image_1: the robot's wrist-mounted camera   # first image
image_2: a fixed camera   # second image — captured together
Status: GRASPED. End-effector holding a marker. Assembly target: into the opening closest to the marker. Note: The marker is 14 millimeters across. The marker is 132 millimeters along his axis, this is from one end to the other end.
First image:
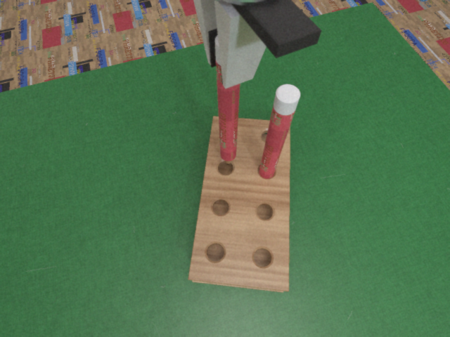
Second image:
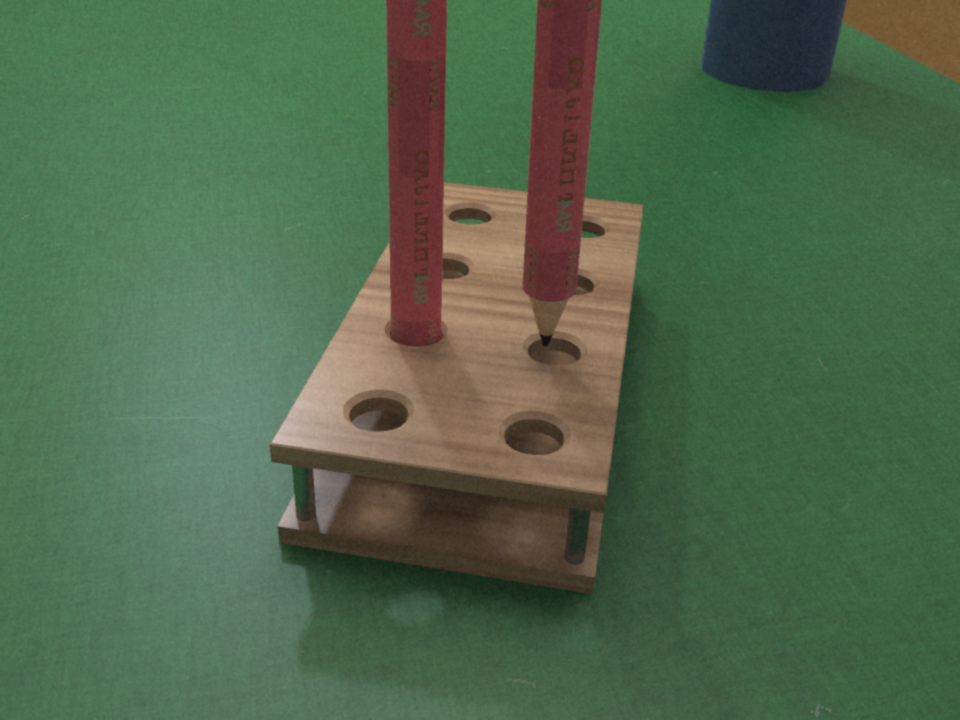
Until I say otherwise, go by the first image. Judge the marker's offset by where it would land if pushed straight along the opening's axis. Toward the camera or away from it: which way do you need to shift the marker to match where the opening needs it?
Toward
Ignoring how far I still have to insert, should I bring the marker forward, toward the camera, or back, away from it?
I should bring it forward.
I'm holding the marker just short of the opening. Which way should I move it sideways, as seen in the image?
Left.
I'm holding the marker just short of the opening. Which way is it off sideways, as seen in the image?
Right.
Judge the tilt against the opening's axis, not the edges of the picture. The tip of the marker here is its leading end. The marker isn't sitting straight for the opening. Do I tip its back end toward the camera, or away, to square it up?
Toward
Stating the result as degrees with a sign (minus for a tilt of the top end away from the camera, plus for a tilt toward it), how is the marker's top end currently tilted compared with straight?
-2°
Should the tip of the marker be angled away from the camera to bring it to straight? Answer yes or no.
yes
